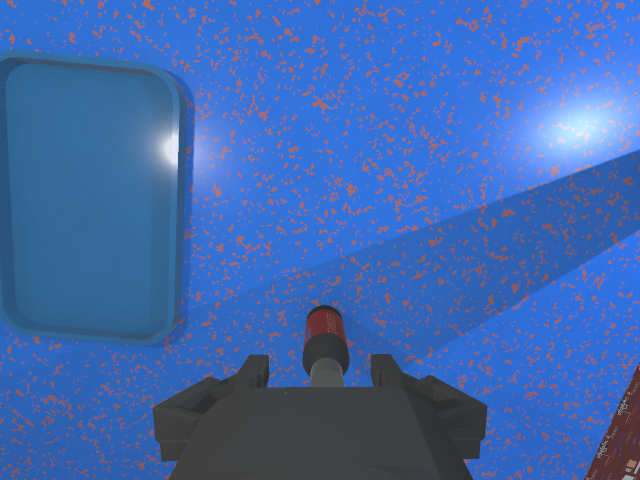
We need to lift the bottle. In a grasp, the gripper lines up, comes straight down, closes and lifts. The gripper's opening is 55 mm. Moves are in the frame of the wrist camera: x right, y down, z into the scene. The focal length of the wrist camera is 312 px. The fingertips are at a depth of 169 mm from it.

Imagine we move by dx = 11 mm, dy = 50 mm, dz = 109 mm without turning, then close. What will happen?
It's held firmly, and lifts cleanly.

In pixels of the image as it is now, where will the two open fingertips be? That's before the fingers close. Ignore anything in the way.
[301, 372] and [363, 372]

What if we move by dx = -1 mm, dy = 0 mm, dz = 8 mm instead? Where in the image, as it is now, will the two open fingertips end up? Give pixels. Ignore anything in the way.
[268, 359] and [365, 359]

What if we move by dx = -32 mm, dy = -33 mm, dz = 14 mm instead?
[218, 299] and [312, 298]

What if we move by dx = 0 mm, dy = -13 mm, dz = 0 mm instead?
[269, 341] and [370, 340]

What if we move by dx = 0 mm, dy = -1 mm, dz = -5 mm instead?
[267, 366] and [372, 365]

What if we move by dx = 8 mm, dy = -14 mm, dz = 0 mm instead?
[283, 339] and [384, 338]

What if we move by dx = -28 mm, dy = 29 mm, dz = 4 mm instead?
[219, 415] and [318, 415]

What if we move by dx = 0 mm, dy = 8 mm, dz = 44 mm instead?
[279, 351] and [360, 351]

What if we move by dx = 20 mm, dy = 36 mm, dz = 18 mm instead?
[307, 414] and [399, 413]
